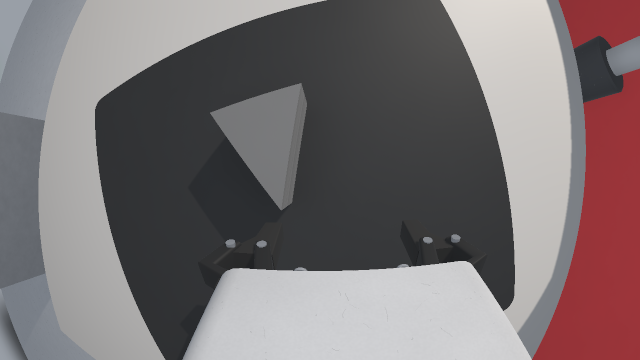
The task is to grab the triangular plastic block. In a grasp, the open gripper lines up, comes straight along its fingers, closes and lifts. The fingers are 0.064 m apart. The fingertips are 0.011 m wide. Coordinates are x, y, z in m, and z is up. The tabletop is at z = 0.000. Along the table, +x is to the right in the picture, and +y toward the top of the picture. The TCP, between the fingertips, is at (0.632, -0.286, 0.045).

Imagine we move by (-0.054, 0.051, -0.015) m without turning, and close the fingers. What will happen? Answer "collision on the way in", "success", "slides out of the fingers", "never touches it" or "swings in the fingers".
success
